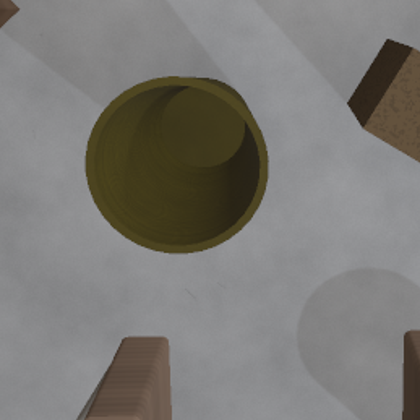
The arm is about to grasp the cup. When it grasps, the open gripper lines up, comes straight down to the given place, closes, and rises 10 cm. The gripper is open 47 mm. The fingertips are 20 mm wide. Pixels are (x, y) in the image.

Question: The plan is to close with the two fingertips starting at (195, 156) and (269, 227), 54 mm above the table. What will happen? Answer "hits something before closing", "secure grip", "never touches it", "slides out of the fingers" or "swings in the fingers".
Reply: secure grip
